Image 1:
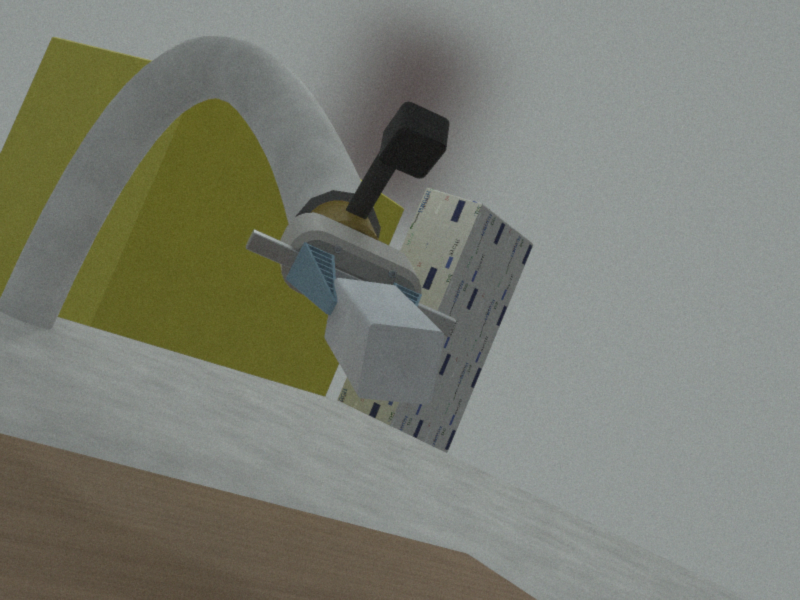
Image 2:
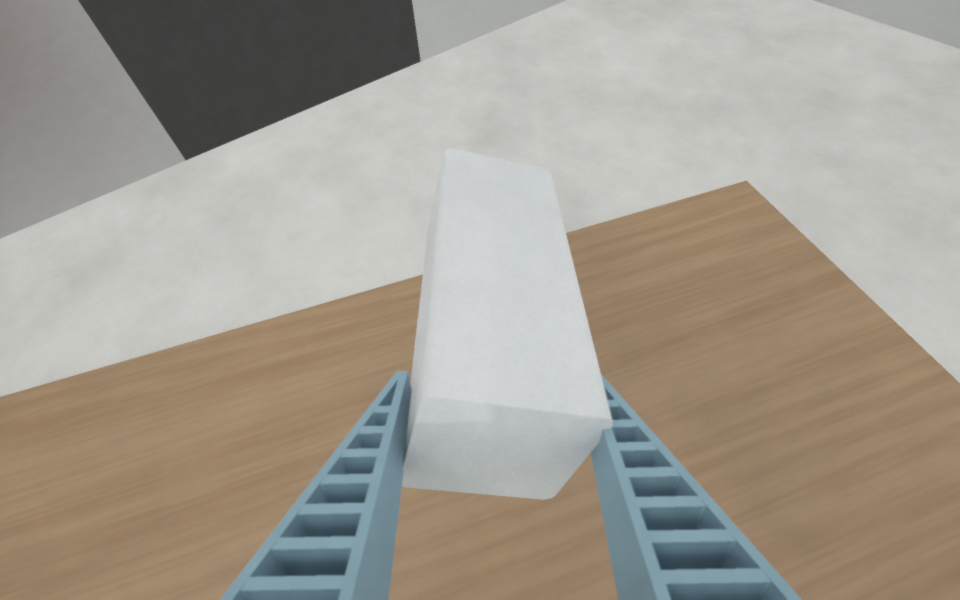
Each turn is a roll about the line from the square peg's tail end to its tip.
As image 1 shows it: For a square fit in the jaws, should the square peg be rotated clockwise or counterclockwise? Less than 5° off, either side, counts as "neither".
clockwise
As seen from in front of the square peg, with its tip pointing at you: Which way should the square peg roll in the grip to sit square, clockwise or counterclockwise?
clockwise
